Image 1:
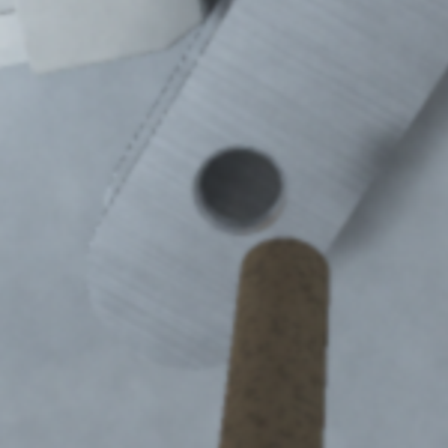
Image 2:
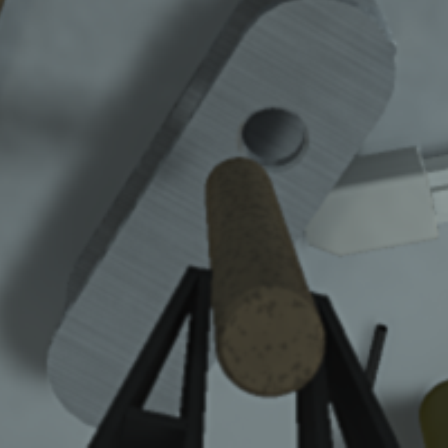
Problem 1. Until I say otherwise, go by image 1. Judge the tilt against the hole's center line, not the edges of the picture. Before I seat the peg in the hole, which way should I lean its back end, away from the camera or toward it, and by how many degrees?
Toward the camera, by 15 degrees.
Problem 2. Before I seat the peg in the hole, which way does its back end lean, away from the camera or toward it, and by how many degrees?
Away from the camera, by 15 degrees.
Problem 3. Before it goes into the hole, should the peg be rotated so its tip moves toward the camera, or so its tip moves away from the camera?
It should be rotated so its tip moves away from the camera.
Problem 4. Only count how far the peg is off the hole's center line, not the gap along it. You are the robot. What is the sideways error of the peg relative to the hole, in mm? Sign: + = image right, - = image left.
+6.3 mm
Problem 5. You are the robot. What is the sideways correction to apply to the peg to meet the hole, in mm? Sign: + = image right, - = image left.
-6.3 mm
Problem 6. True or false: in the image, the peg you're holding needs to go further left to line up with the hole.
True
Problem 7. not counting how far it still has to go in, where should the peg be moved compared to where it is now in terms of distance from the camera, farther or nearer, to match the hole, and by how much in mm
nearer, 1.7 mm
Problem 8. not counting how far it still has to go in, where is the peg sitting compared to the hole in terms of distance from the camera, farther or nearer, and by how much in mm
farther, 1.7 mm
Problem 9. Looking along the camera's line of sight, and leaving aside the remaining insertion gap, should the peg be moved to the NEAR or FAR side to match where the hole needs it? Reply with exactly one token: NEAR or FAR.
NEAR
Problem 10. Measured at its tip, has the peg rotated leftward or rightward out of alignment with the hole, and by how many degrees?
Rightward, 3°
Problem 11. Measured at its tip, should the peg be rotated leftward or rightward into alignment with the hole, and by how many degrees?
Leftward, 3°
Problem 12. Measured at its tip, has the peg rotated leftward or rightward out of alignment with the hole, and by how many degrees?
Rightward, 3°
